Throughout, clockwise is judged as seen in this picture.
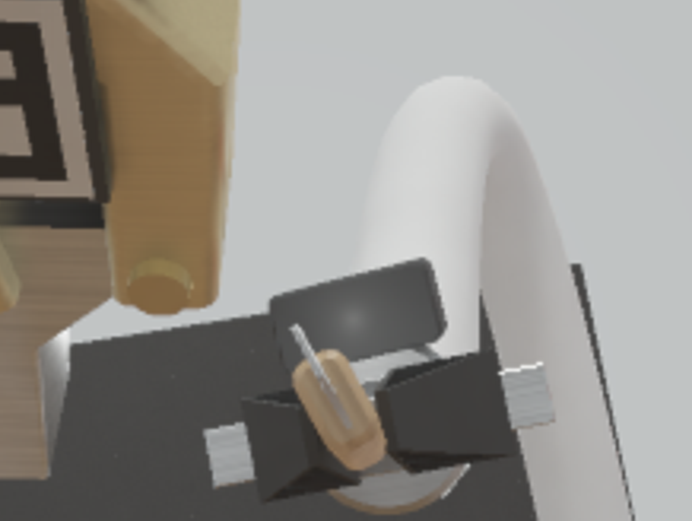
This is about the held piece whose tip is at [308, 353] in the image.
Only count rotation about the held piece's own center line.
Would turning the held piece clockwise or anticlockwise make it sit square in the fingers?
clockwise
